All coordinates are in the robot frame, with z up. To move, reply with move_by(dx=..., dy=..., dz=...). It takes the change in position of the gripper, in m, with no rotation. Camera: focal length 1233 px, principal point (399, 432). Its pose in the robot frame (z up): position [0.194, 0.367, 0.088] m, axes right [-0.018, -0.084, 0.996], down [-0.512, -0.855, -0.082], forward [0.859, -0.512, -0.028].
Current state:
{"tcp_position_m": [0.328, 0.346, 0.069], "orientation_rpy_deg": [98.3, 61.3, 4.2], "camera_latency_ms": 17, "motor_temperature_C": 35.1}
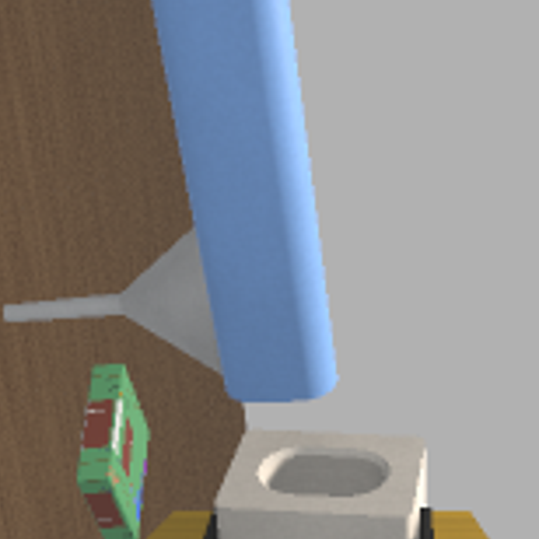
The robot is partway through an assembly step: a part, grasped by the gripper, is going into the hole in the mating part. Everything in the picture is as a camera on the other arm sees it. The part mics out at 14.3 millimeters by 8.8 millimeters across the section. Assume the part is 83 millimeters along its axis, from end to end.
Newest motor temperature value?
35.1 C
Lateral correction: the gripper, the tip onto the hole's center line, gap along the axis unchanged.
move_by(dx=-0.009, dy=0.000, dz=0.005)
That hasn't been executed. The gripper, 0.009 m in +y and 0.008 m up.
move_by(dx=0.000, dy=0.009, dz=0.008)
